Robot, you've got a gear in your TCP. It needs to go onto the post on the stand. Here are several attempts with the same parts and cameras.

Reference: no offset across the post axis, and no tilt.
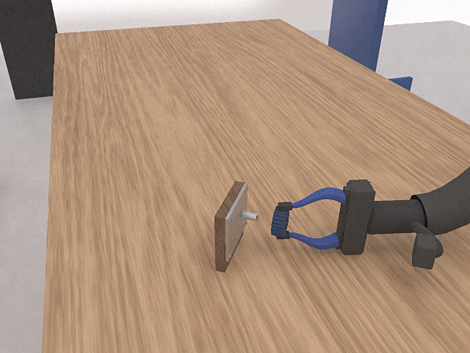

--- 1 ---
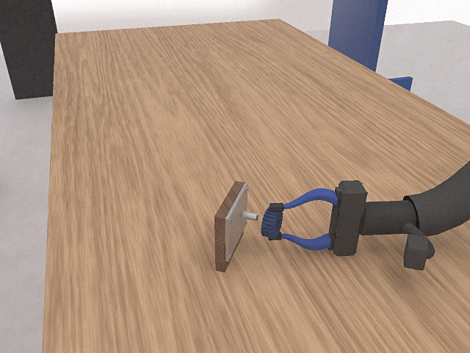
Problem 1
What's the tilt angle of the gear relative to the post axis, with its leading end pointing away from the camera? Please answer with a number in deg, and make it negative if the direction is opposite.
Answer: 7

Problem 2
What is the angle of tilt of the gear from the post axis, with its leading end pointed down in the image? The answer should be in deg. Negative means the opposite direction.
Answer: -3

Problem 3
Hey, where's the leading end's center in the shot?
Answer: [266, 221]

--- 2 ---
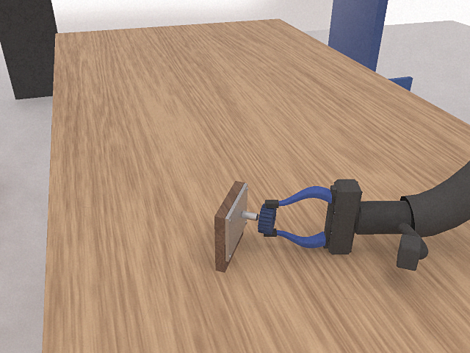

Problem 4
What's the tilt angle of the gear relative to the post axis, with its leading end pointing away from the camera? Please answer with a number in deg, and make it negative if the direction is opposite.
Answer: 0

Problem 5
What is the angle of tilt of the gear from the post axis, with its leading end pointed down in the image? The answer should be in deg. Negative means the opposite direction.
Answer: 1

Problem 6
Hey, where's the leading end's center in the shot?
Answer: [261, 217]

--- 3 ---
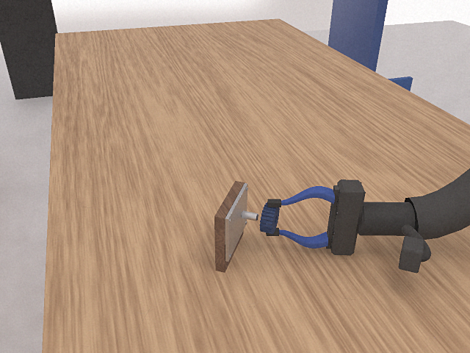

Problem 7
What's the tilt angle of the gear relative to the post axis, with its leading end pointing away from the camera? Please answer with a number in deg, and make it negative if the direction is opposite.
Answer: 2

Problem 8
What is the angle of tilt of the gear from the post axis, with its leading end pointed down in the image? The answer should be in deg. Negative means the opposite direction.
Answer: -1

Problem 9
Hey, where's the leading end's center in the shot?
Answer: [263, 216]

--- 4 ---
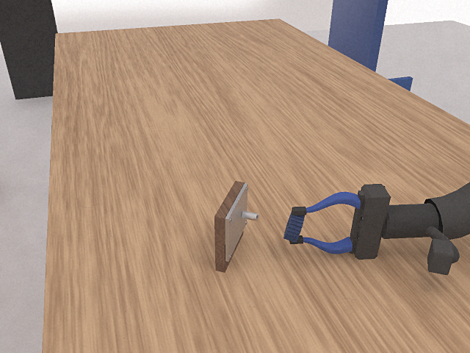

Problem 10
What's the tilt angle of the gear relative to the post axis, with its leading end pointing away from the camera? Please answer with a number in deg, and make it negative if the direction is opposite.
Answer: -12

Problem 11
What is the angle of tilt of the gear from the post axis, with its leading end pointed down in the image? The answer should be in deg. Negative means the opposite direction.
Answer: -7

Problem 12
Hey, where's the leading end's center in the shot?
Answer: [288, 224]

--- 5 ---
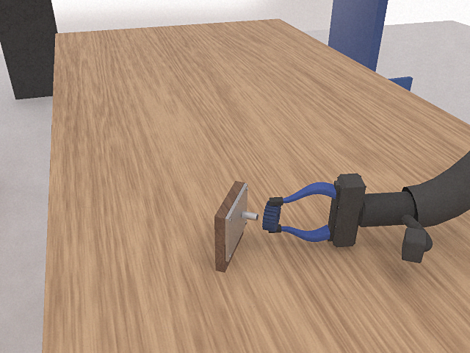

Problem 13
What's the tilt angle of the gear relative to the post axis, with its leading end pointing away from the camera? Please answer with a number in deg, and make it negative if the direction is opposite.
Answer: 0

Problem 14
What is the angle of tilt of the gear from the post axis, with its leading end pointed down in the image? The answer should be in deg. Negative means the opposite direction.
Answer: 0

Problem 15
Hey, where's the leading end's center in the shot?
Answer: [265, 215]

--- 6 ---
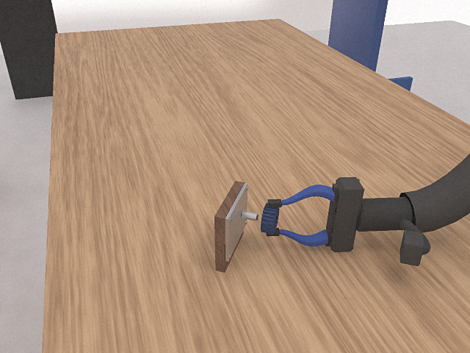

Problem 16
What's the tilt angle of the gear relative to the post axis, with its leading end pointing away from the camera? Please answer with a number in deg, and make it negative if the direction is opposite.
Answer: 0

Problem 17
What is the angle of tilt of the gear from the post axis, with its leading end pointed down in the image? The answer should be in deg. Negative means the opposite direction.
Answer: 0

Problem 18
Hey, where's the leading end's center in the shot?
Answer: [264, 217]

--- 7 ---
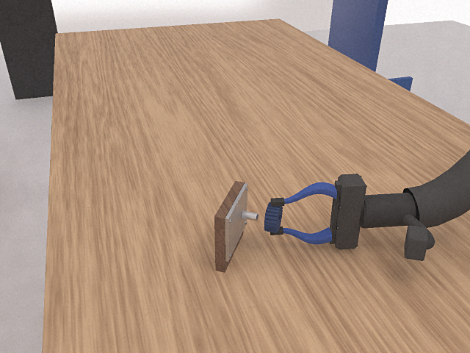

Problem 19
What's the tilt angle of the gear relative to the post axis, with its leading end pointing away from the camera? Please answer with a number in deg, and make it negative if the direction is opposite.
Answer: 1

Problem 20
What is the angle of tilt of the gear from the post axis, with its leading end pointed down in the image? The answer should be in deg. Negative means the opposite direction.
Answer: 1

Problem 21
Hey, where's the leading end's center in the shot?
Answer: [267, 216]
